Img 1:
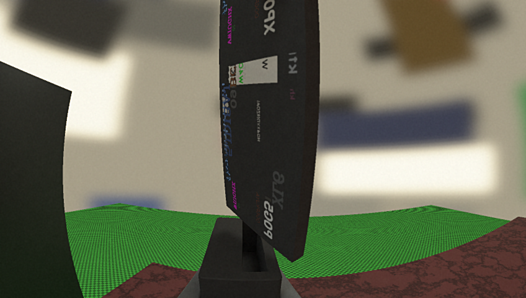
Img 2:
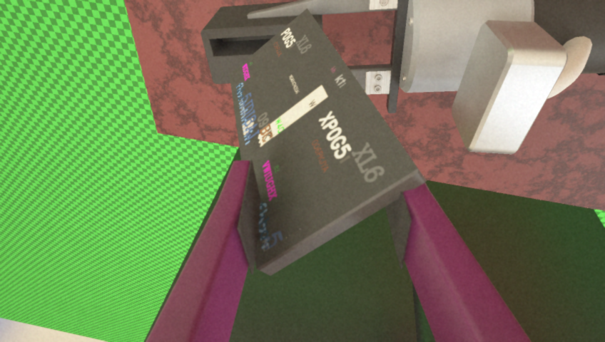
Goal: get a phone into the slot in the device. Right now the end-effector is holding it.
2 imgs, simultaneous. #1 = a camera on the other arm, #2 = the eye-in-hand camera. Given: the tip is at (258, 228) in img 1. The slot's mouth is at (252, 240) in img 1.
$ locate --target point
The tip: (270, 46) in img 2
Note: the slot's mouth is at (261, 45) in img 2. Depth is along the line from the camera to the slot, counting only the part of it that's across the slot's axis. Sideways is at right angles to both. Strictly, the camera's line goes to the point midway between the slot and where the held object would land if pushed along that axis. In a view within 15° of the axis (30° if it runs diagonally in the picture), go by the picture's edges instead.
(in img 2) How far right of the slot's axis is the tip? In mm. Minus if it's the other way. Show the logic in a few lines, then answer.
Tip at (270, 46), slot at (261, 45)
Gap along the axis ≈ 10.9 mm
Pushed straight in, it lands at (272, 39)
Its miss has a component of 9.0 px right
Scale that way ≈ 1.65 px/mm
Offset = 9.0 / 1.65 = 5.5 mm
So: +5.5
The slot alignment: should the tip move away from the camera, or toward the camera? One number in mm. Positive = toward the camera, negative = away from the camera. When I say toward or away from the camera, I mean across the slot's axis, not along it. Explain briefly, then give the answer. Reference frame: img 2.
Img 2: tip at (270, 46), slot at (261, 45)
Img 1: tip at (258, 228), slot at (252, 240)
Let g be the gap along the axis, d the offset away from img 2's camera, and s the offset to the right in img 2
s ≈ 5.4 mm
In img 2 it looks -1.4 mm out along the axis: 0.37 g + 0.93 d - 0.03 s = -1.4
In img 1 it looks 6.4 mm out along the axis: 0.89 g + 0.18 d - 0.42 s = 6.4
Solving: g = 10.9 mm, d = -5.7 mm
So: -5.7
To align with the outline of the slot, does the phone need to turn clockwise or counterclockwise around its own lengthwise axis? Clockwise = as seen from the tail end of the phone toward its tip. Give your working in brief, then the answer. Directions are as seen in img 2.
Across its tip, its midline runs from (234, 76) to (309, 13)
Matched to the slot, that would run from (221, 54) to (317, 38)
So it's rolled about 32° counterclockwise
So: clockwise
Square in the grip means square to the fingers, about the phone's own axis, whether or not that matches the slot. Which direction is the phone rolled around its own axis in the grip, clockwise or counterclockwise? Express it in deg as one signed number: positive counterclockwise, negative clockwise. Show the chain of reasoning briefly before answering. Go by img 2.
Across its tip, its midline runs from (234, 76) to (309, 13)
Square in the fingers, that would run from (221, 54) to (317, 38)
So it's rolled about 31° counterclockwise
So: +31
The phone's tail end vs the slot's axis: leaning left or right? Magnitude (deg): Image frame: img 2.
right, 15°
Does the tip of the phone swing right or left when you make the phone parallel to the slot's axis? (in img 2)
right
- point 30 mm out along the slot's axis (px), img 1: (253, 191)
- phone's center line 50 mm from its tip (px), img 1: (257, 136)
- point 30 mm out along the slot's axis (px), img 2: (253, 64)
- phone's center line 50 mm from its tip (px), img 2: (285, 88)
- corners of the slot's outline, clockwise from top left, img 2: (209, 39), (311, 32), (312, 50), (213, 56)
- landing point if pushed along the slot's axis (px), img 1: (257, 246)
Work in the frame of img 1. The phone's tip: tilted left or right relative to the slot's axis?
right
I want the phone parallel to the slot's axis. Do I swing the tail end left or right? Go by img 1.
right
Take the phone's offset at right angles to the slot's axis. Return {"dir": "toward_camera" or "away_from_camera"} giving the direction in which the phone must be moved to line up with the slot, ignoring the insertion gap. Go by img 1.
{"dir": "away_from_camera"}
